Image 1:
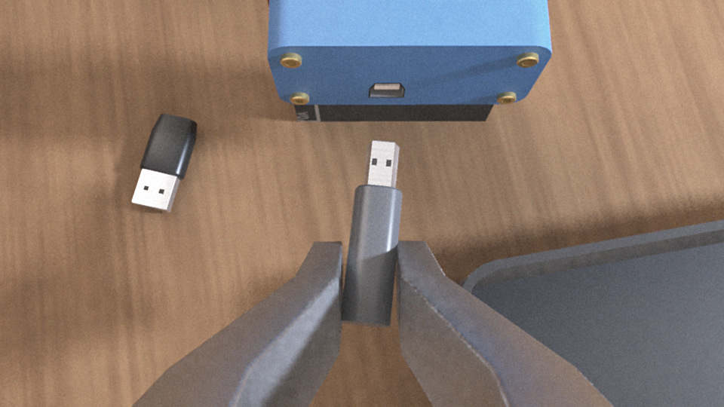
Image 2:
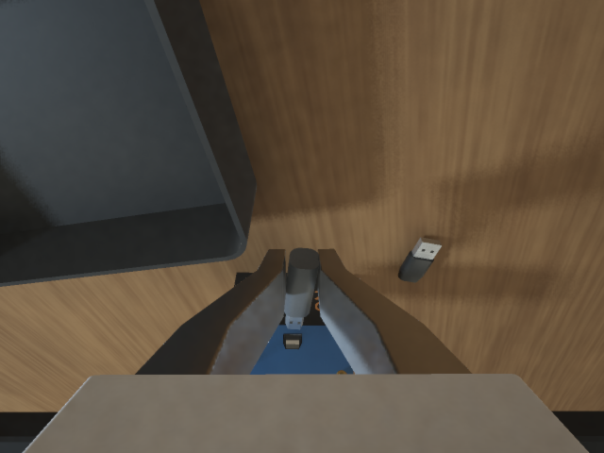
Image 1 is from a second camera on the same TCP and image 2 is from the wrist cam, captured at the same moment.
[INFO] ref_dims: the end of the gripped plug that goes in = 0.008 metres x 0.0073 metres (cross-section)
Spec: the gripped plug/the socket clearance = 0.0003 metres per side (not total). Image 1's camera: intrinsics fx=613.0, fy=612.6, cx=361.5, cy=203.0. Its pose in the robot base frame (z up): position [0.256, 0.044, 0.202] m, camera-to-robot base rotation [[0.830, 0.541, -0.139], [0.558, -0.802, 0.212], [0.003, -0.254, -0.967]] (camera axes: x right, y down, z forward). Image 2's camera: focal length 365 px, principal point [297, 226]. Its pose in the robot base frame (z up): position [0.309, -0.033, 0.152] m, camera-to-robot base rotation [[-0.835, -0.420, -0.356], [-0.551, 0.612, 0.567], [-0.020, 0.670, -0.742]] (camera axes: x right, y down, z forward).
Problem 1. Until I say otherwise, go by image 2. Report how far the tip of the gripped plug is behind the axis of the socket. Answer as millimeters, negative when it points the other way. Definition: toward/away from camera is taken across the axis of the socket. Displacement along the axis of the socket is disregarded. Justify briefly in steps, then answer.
Image 2: tip at [294, 322], socket at [292, 341]
Image 1: tip at [383, 146], socket at [386, 90]
Let g be the gap along the axis, d the offset away from image 2's camera, and s the offset to the right in image 2
s ≈ 1.1 mm
In image 2 it looks 8.2 mm out along the axis: 0.51 g + 0.86 d = 8.2
In image 1 it looks 13.9 mm out along the axis: 0.91 g + 0.42 d = 13.9
Solving: g = 15.0 mm, d = 0.7 mm
=> 0.7
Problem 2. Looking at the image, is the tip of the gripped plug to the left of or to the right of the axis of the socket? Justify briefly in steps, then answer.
Tip at [294, 322], socket at [292, 341]
Gap along the axis ≈ 15.0 mm
Pushed straight in, it lands at [294, 339]
Its miss has a component of 2.2 px to the right
Scale that way ≈ 2.03 px/mm
Offset = 2.2 / 2.03 = 1.1 mm
=> Right
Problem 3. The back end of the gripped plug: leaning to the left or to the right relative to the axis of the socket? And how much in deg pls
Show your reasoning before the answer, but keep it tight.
Tip at [294, 322]
30 mm back along its center line: [300, 282]
If it were straight, that would be at [292, 281]
The difference has a component of 8.0 px to the right
At about 2.44 px/mm, that's 8.0 / 2.44 = 3.3 mm
Its back end leans asin(3.3 / 30) = 6° that way, so its tip points to the left
=> Right, 6°
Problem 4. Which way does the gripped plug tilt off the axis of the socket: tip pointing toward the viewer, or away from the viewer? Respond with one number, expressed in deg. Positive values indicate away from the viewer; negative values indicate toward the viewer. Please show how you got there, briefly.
If it were straight, the gripped plug would be seen about 33° from end-on
It's seen about 33° from end-on
Its back end leans 33 - 33 = 0°
=> 0
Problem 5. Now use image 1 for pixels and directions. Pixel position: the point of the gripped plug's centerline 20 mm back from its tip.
[375, 222]
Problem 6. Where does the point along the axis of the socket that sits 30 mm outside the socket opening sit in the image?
[388, 202]
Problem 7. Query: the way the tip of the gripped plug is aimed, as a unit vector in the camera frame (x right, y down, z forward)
[0.11, -0.96, 0.27]
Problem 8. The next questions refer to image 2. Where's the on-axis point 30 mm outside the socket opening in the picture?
[290, 304]
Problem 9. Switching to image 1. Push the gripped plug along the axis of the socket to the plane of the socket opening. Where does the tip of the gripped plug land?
[382, 91]
